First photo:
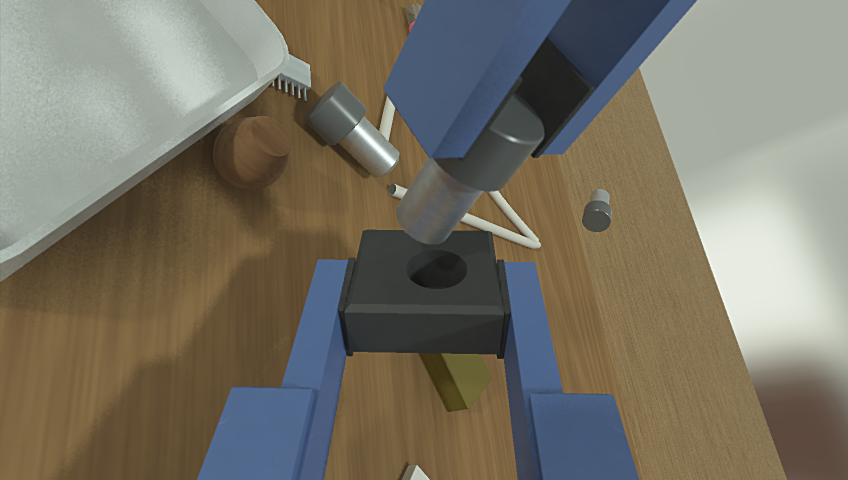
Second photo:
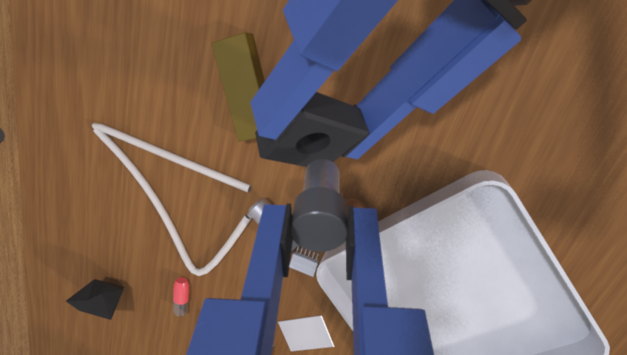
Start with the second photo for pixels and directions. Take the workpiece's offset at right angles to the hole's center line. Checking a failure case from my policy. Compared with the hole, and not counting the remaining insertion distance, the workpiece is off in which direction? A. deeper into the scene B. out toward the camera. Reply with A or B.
A
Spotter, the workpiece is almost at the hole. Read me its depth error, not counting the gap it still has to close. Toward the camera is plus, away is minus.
-6.4 mm
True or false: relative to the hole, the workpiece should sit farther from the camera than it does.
False
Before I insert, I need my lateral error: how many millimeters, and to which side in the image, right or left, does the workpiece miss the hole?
0.9 mm, right
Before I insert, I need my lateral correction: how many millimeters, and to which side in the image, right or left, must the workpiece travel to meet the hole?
0.9 mm, left
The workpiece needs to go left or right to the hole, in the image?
Left
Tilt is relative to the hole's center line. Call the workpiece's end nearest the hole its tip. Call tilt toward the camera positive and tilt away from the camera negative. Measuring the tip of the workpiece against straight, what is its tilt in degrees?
-27°
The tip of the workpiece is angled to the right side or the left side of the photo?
It is angled to the right side.
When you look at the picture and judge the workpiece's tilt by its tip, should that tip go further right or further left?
The tip should go further left.
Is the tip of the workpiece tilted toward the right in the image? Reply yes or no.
yes
